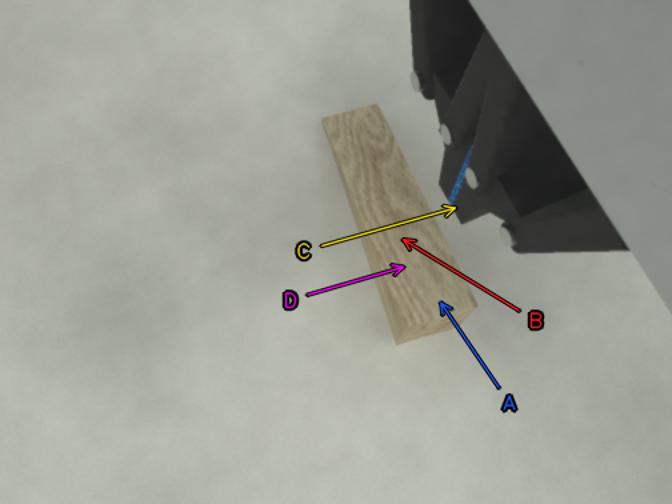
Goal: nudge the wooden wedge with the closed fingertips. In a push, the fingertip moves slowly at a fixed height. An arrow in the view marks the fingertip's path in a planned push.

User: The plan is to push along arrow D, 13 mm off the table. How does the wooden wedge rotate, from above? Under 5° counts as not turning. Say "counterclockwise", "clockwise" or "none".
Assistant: counterclockwise
